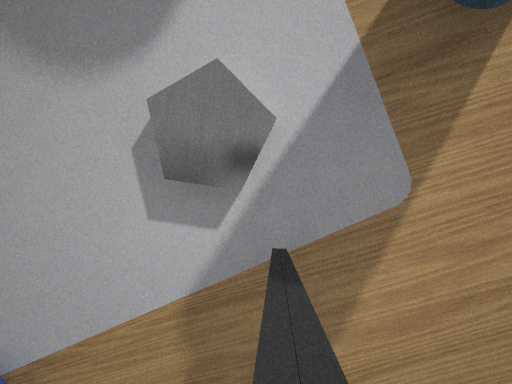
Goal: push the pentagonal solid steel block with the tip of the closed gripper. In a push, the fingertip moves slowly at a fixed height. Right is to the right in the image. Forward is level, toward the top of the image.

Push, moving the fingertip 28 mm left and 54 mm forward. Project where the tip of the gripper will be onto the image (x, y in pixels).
[224, 156]

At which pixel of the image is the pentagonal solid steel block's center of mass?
[211, 131]

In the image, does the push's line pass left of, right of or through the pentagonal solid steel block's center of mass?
Through it

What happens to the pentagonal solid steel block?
It slides along with almost no turn.
